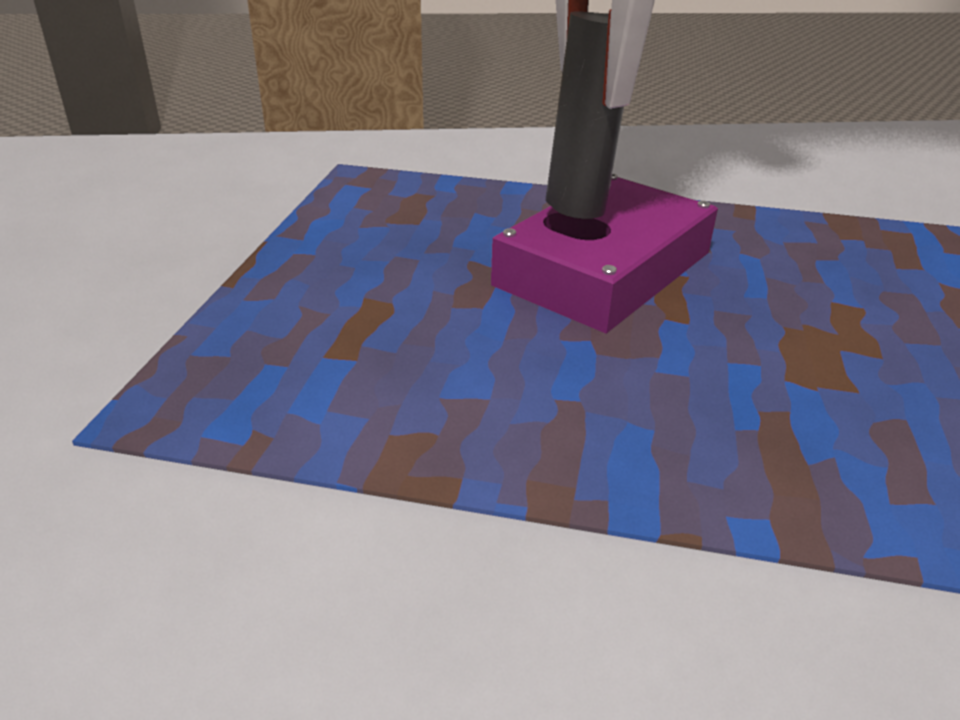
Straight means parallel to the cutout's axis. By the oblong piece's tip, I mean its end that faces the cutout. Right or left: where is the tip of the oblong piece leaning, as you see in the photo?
left

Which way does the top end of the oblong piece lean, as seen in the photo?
Right

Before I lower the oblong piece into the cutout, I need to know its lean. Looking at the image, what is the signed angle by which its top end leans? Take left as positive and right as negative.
-3°

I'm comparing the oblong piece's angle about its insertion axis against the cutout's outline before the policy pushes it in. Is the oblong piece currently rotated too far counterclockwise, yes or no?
No.

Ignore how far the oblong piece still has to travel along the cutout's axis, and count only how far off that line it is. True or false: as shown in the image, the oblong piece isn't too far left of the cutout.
False

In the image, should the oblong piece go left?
No

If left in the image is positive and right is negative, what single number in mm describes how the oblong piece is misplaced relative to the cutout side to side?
+1.8 mm

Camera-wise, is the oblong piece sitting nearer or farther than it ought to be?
farther

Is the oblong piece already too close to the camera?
No

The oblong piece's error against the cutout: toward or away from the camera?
Away

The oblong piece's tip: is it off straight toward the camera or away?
Toward, by 5°.
